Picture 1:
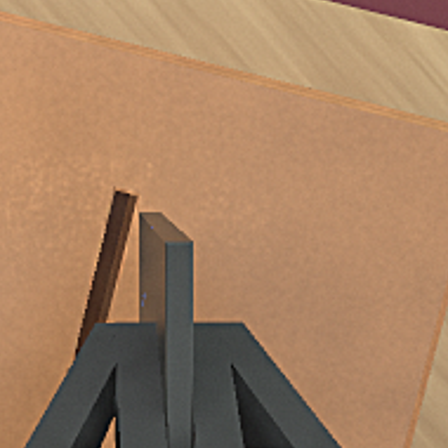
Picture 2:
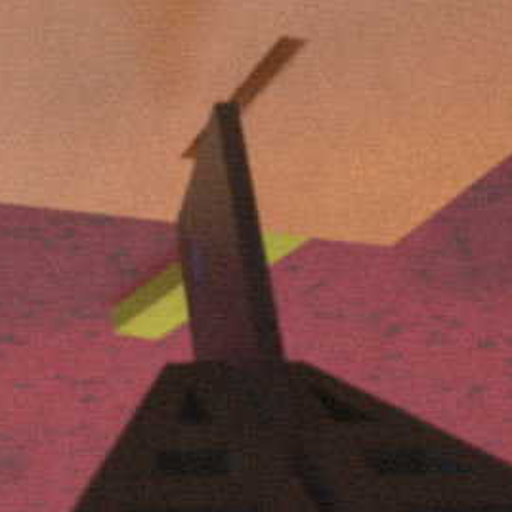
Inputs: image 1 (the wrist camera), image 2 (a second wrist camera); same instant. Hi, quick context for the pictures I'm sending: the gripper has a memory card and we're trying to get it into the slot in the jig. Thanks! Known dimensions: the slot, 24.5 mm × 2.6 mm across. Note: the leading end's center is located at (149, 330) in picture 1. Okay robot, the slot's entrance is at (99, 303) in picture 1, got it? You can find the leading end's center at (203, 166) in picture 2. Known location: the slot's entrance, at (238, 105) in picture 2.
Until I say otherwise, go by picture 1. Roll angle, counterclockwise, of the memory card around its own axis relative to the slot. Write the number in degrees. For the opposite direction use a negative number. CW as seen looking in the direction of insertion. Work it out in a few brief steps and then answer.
Across its leading end, its midline runs from (139, 330) to (160, 330)
Matched to the slot, that would run from (139, 328) to (159, 333)
So it's rolled about 14° counterclockwise
Answer: 14
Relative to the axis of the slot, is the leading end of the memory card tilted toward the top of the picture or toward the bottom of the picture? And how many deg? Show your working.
Leading end at (149, 330)
30 mm back along its center line: (177, 399)
If it were straight, that would be at (182, 391)
The difference has a component of 7.1 px toward the bottom of the picture
At about 13.22 px/mm, that's 7.1 / 13.22 = 0.5 mm
Its tail end leans asin(0.5 / 30) = 1° that way, so its leading end points toward the top of the picture
Answer: Up, 1°
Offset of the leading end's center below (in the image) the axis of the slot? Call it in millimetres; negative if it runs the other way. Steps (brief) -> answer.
Leading end at (149, 330), slot at (99, 303)
Gap along the axis ≈ 7.8 mm
Pushed straight in, it lands at (143, 319)
Its miss has a component of 16.0 px toward the bottom of the picture
Scale that way ≈ 9.25 px/mm
Offset = 16.0 / 9.25 = 1.7 mm
Answer: 1.7
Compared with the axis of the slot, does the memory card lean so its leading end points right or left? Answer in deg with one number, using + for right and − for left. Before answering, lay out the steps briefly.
Leading end at (149, 330)
30 mm back along its center line: (177, 399)
If it were straight, that would be at (182, 391)
The difference has a component of 5.5 px left
At about 13.33 px/mm, that's 5.5 / 13.33 = 0.4 mm
Its tail end leans asin(0.4 / 30) = 1° that way, so its leading end points right
Answer: 1
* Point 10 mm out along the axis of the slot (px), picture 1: (103, 316)
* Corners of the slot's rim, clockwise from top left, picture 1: (115, 190), (138, 195), (83, 415), (60, 410)
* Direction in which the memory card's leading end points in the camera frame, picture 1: [0.00, -0.07, 1.00]
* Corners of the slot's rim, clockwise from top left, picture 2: (282, 37), (307, 41), (201, 162), (178, 160)
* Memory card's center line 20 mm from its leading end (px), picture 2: (236, 371)
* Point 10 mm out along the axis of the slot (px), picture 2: (253, 195)
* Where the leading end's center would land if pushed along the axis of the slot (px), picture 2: (193, 96)
